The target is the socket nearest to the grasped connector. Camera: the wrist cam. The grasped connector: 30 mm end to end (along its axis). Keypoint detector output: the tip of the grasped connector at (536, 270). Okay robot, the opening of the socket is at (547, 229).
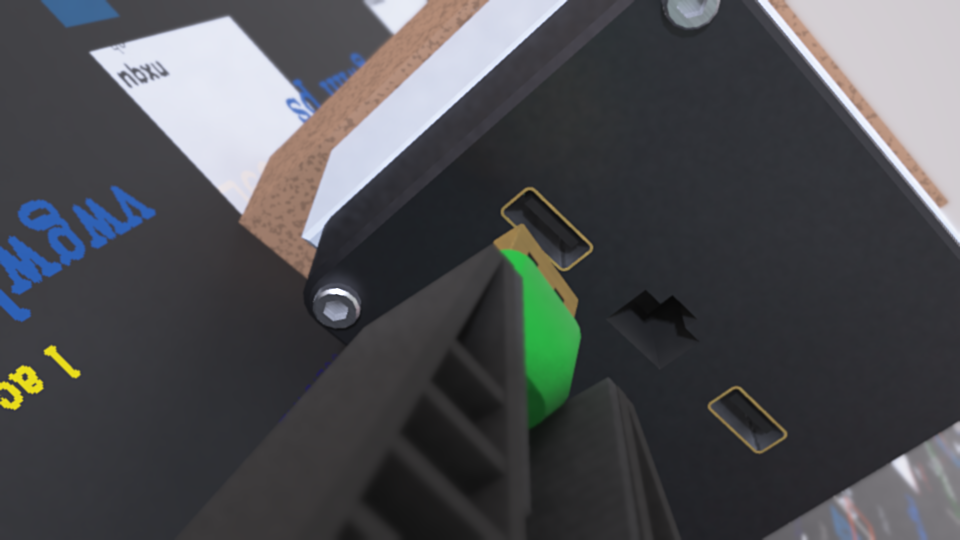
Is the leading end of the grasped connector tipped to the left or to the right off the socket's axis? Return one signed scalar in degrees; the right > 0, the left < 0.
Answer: 8
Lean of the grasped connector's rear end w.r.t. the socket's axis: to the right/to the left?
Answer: Left
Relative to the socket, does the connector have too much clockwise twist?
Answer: Yes.
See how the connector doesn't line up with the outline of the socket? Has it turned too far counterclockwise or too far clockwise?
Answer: clockwise
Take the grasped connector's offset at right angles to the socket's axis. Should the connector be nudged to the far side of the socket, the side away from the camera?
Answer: Yes
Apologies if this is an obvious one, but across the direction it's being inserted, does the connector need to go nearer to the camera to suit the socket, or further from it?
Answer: further
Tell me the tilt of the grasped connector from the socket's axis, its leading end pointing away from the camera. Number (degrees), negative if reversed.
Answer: 11
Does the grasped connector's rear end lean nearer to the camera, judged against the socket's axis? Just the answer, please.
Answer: Yes
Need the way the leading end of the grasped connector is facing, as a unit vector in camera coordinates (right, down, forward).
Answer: [0.18, -0.35, 0.92]
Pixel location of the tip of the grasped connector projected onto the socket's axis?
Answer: (552, 294)
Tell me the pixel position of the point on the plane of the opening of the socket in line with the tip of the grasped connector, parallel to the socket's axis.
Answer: (532, 208)
